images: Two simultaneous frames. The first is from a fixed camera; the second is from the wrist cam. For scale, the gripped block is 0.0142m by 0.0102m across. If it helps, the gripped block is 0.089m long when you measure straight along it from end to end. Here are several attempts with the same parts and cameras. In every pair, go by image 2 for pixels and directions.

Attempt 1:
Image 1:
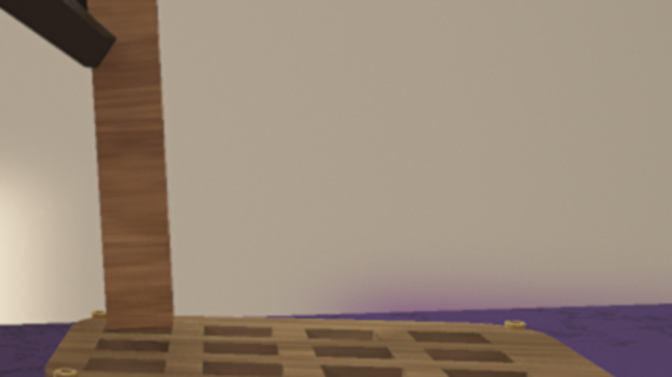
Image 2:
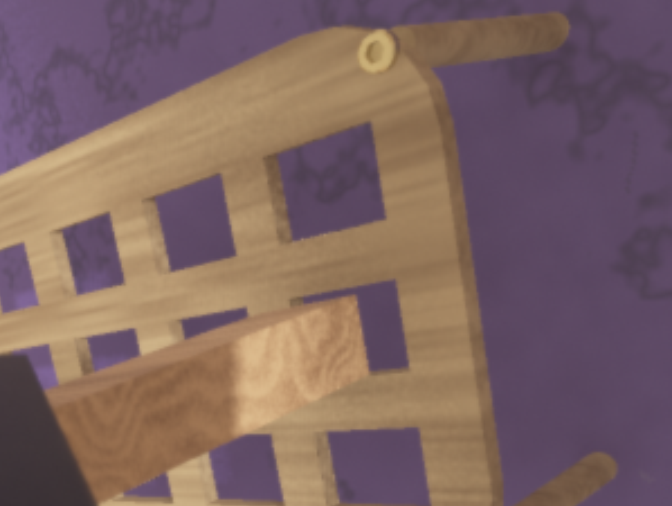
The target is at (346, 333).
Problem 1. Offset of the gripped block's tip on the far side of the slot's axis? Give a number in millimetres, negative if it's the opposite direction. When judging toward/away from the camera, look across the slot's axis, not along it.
1.8

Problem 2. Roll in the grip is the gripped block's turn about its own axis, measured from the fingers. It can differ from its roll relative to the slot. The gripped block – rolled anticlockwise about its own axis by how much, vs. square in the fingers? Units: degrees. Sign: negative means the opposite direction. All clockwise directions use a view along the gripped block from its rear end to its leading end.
25.2

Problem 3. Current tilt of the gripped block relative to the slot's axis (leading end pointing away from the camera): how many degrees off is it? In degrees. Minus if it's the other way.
3.3

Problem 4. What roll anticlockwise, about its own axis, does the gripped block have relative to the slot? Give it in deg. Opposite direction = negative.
0.5
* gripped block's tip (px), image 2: (313, 342)
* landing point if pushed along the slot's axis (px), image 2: (334, 334)
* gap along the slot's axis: 4.7 mm

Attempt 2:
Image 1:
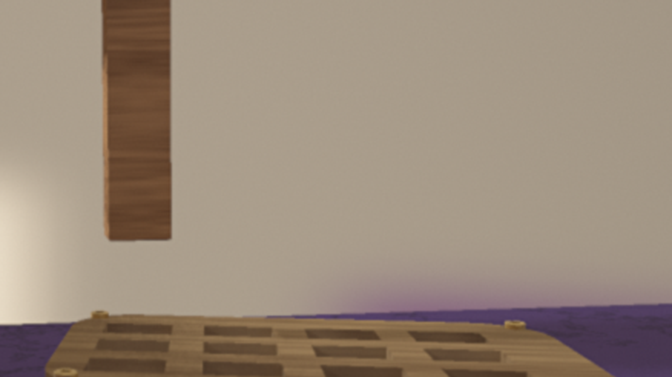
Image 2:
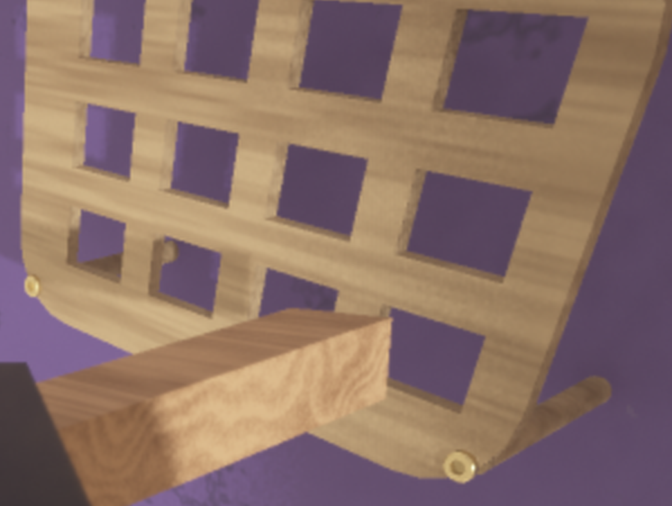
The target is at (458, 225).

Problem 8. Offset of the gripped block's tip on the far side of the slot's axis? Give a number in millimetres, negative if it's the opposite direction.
7.1

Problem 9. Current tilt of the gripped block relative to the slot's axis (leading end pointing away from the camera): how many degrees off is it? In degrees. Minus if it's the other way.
1.5

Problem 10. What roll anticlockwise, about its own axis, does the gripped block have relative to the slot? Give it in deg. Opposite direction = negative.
11.5
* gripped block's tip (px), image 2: (338, 351)
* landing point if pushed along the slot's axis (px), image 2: (432, 314)
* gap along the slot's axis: 22.4 mm

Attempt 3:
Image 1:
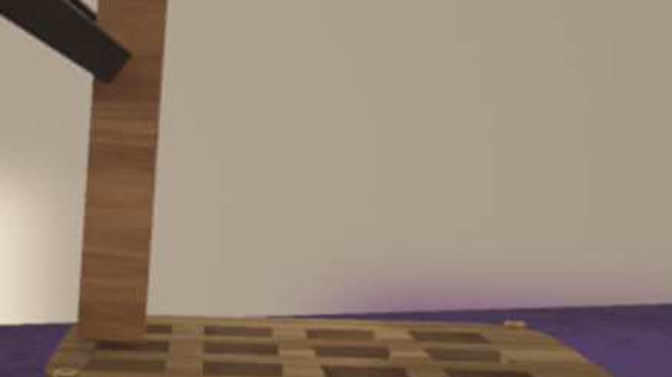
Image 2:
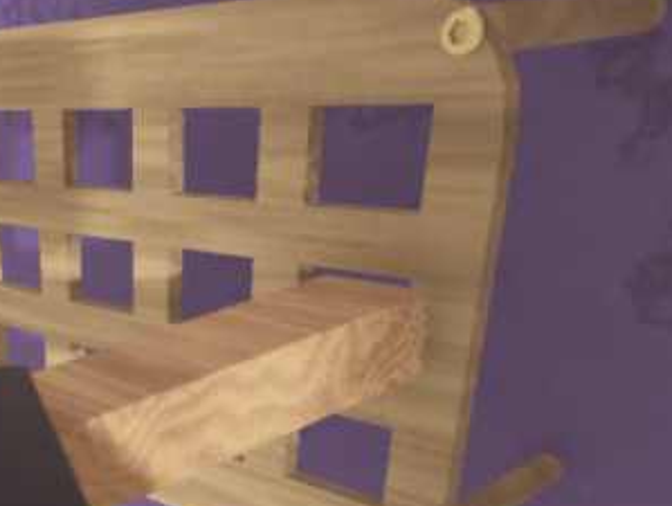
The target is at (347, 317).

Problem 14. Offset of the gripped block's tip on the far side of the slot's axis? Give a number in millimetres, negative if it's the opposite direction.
-4.4

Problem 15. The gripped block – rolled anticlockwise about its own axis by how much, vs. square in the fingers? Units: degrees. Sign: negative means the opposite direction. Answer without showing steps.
7.5

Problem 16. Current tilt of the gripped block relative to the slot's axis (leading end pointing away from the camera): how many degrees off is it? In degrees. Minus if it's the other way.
-3.9

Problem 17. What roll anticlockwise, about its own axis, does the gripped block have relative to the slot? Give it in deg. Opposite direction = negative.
-0.3
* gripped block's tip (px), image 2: (373, 322)
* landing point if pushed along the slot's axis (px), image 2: (381, 319)
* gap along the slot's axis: 1.7 mm

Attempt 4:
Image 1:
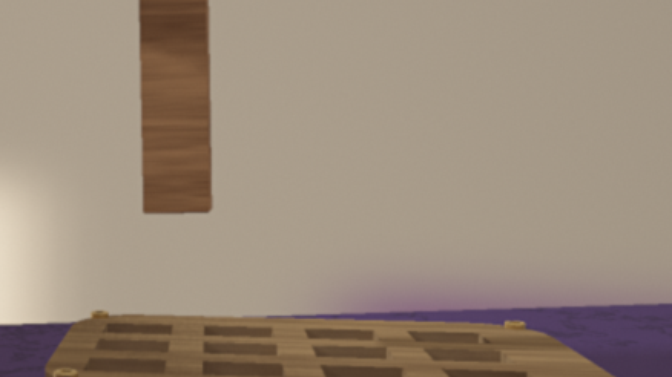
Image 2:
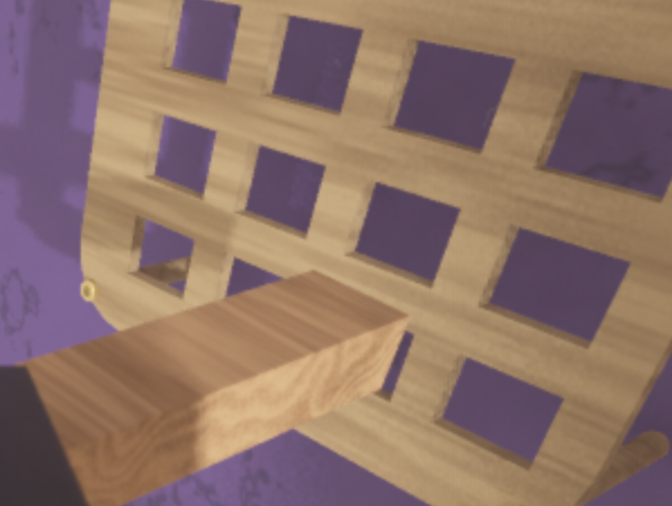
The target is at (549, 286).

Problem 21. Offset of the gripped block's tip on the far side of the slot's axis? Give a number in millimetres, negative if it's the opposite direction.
9.9

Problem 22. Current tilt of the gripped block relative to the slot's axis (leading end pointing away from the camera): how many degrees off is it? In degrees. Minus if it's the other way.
0.3

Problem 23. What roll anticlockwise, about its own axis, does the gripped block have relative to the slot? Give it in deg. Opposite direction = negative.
-3.4
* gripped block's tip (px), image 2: (348, 328)
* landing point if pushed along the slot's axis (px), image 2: (472, 288)
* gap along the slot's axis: 29.2 mm
